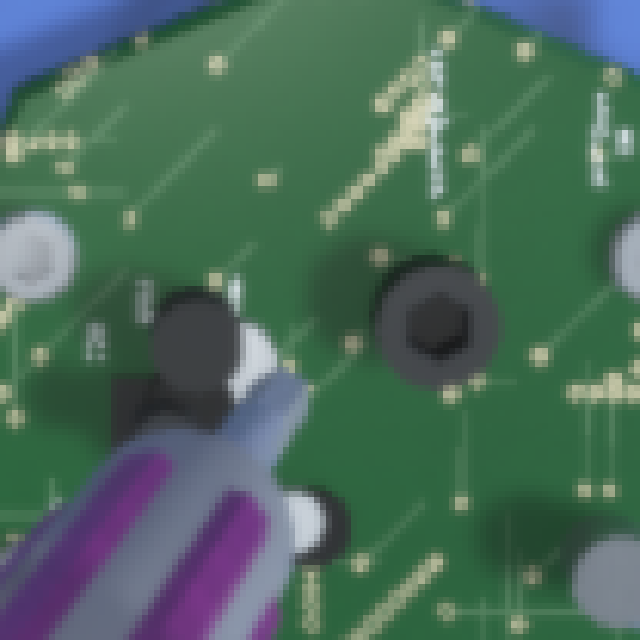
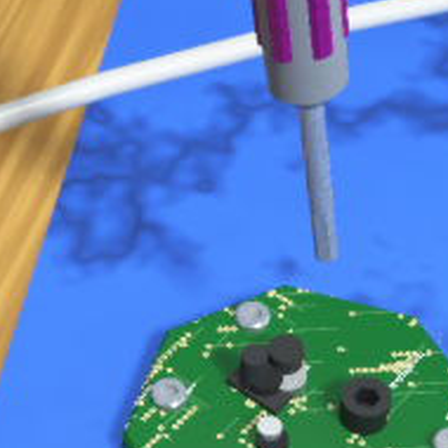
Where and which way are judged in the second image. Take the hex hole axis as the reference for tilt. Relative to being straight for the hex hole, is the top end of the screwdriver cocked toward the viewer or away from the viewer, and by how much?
Away from the viewer, 4°

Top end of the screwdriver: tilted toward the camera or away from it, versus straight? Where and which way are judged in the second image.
Away

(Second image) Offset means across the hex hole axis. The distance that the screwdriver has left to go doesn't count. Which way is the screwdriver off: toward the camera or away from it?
Away from the camera, 6.4 mm.

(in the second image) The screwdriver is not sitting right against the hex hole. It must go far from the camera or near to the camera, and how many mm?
Near to the camera, by 6.4 mm.

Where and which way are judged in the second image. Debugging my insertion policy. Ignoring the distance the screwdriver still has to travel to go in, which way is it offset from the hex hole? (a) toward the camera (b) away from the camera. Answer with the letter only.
b

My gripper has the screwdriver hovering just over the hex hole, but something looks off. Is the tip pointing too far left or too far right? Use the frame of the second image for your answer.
Too far right.

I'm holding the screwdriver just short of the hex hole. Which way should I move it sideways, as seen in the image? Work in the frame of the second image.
Right.

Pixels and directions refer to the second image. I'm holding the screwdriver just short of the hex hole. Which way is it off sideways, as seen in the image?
Left.

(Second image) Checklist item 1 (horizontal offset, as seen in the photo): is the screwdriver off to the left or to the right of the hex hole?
Left
